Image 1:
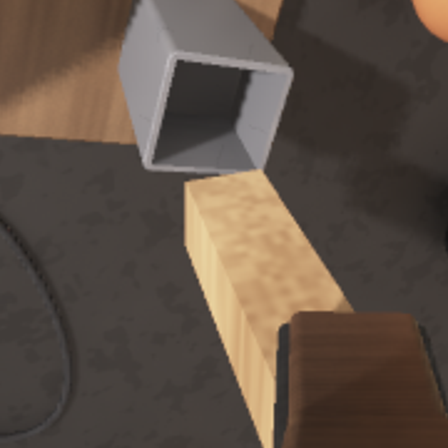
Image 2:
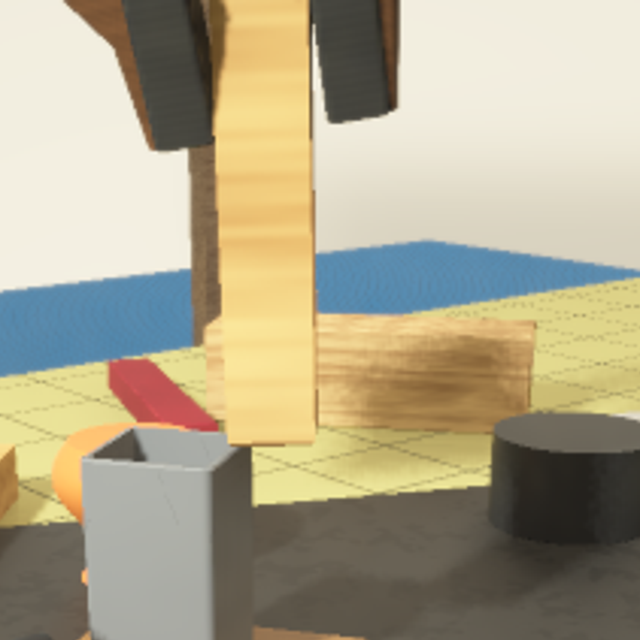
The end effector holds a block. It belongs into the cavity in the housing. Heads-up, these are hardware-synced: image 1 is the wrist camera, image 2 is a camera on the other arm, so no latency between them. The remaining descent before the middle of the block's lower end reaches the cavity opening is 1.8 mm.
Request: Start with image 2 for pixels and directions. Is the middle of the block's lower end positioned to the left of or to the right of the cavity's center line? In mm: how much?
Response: 19.4 mm right
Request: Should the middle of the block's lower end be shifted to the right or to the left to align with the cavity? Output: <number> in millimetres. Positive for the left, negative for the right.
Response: +19.4
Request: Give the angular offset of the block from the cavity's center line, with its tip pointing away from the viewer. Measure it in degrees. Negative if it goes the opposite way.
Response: -2
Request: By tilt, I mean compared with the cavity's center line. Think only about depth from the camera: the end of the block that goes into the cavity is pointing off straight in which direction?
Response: Toward the camera
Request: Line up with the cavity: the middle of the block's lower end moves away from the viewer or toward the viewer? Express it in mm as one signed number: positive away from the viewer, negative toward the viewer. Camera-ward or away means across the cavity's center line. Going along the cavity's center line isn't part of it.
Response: +1.5
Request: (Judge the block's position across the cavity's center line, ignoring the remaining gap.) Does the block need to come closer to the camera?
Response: No.
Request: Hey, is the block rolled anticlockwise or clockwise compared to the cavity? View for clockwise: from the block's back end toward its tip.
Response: Anticlockwise
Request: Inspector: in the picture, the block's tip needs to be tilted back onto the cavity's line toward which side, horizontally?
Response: Left
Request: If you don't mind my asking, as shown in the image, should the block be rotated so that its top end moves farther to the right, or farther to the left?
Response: Its top end should move 2° farther to the right.
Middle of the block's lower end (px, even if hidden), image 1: (222, 205)
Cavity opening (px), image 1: (220, 119)
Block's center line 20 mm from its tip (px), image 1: (254, 268)
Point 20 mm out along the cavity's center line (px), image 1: (249, 176)
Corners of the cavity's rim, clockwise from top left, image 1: (176, 59), (287, 74), (257, 171), (150, 164)
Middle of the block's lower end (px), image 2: (273, 437)
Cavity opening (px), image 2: (168, 446)
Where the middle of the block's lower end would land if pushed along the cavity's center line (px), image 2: (273, 447)
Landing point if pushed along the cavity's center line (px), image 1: (220, 200)
